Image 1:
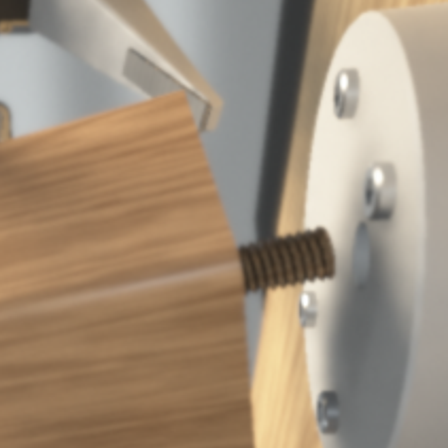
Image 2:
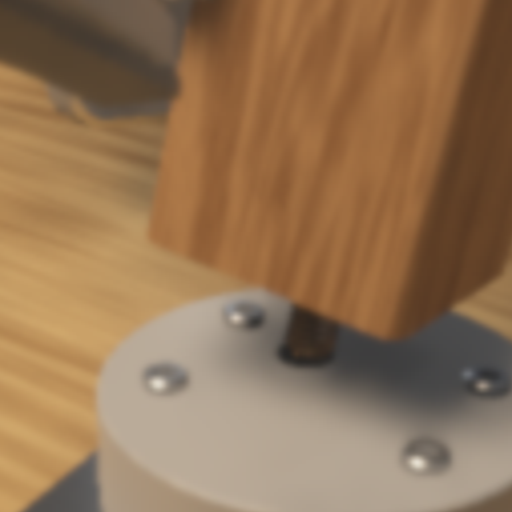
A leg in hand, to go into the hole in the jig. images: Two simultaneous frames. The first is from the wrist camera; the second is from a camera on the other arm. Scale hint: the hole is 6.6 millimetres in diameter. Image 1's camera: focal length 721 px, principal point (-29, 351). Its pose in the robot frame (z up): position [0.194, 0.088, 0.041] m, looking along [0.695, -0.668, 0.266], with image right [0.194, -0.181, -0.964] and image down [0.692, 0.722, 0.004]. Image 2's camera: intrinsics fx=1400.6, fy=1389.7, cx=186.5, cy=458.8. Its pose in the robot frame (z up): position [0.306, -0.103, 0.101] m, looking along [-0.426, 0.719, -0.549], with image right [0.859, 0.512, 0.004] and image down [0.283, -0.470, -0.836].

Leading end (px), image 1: (328, 252)
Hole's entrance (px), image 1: (360, 255)
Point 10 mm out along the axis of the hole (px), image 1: (255, 259)
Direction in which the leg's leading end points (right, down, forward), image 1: [0.95, -0.19, -0.25]
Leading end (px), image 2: (308, 346)
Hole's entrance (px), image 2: (305, 353)
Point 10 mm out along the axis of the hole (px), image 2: (310, 275)
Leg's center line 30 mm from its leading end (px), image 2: (373, 85)
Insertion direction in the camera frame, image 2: [0.00, 0.84, 0.55]
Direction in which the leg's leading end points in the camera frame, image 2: [-0.18, 0.85, 0.49]
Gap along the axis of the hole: 2.5 mm
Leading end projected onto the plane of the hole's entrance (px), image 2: (307, 365)
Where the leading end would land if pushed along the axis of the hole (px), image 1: (354, 251)

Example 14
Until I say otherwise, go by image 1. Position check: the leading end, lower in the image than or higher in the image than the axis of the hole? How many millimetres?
Higher, 0.4 mm

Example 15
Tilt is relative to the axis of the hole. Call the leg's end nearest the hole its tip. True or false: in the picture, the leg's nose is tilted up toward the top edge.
True

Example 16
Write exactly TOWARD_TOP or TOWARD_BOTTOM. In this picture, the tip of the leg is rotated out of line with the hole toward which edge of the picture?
TOWARD_TOP

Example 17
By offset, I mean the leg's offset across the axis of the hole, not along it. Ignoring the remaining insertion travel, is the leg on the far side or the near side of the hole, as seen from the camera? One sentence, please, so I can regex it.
It is on the far side.

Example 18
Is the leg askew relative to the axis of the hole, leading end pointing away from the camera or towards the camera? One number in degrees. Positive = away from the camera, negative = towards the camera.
2

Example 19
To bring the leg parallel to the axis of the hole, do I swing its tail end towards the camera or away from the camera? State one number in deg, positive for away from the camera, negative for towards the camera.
2
